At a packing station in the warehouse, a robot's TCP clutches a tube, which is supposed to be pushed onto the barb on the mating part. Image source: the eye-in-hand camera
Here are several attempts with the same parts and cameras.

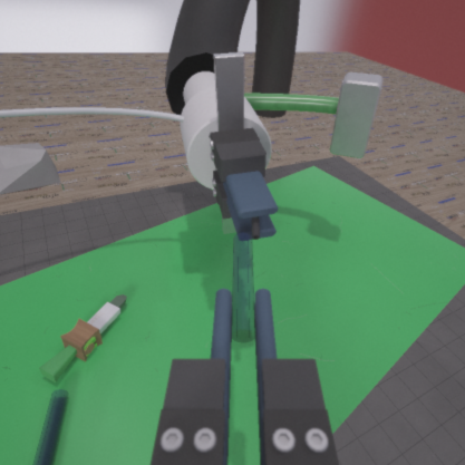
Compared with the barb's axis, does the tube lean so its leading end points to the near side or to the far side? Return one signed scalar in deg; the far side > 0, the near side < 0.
0
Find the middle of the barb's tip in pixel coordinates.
(256, 237)
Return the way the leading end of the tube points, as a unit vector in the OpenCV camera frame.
[0.00, -0.65, 0.76]

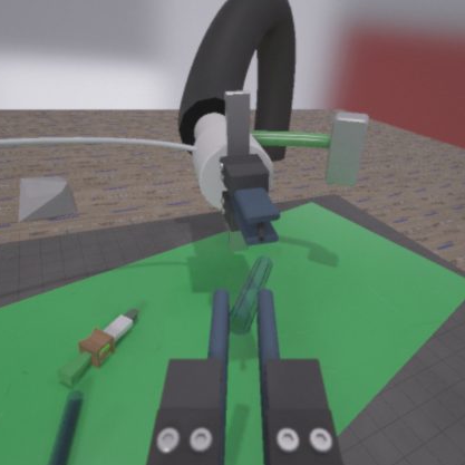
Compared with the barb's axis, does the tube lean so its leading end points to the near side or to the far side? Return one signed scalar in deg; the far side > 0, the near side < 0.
15
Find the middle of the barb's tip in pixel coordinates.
(261, 239)
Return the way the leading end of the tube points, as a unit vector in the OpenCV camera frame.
[0.25, -0.31, 0.92]

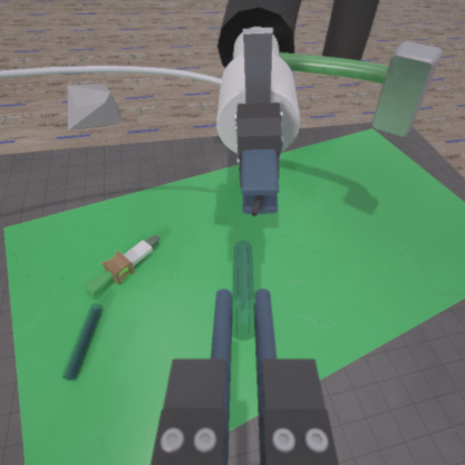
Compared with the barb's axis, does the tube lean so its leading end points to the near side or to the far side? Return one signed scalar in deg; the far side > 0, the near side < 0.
21
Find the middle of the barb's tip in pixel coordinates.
(254, 214)
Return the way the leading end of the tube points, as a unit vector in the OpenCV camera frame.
[0.01, -0.53, 0.85]

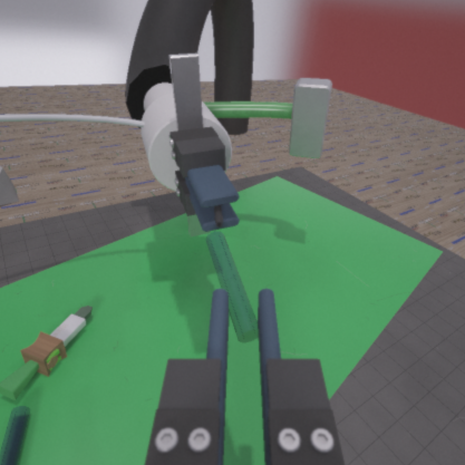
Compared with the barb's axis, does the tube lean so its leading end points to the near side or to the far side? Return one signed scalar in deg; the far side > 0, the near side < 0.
-8
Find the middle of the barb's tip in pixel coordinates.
(219, 224)
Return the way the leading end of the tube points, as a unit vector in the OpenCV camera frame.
[-0.30, -0.67, 0.68]

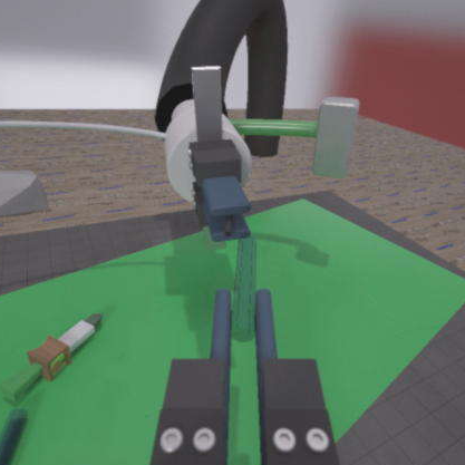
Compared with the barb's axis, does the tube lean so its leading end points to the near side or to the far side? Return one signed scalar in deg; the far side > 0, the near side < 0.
-6
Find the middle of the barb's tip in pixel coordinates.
(228, 234)
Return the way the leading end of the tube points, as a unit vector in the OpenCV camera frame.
[0.05, -0.61, 0.79]

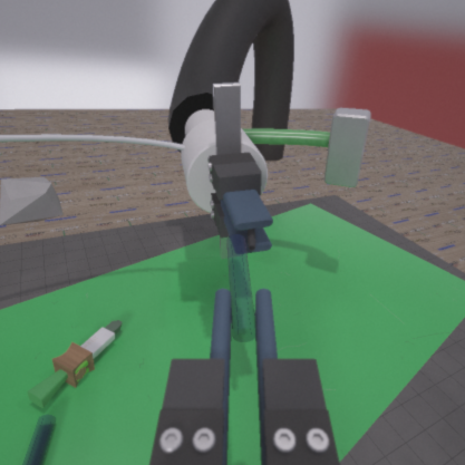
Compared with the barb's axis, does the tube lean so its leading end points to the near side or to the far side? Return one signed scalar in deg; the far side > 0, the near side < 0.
-7
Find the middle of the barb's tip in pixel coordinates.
(251, 247)
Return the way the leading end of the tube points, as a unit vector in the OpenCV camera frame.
[-0.07, -0.62, 0.78]

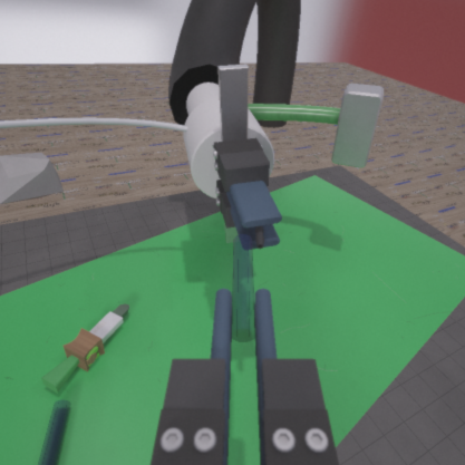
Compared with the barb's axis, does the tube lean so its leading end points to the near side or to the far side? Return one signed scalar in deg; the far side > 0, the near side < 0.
0
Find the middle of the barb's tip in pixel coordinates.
(260, 246)
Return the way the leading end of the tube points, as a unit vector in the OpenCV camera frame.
[0.00, -0.63, 0.78]

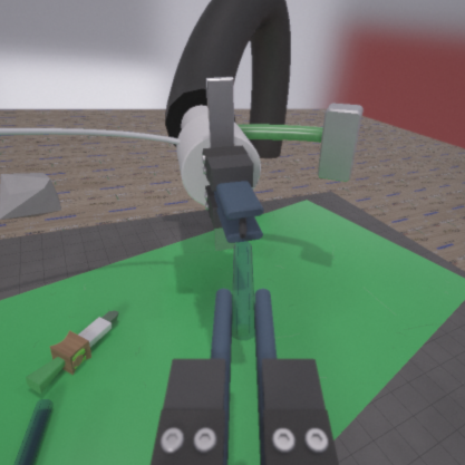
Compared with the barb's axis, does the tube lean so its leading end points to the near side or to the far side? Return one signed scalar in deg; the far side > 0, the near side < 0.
0
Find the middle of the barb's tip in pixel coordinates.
(242, 236)
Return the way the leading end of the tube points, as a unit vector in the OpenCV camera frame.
[0.01, -0.53, 0.85]
